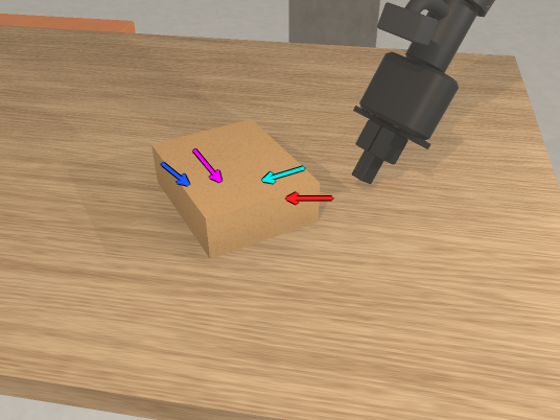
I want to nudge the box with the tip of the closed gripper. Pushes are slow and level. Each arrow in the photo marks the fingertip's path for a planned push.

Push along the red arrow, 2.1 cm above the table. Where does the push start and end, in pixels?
From (331, 198) to (287, 198)

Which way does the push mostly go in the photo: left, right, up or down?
left

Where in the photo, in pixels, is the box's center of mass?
(232, 182)

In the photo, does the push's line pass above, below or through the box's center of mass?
Below it

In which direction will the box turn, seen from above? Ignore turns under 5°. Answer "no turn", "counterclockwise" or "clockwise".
clockwise
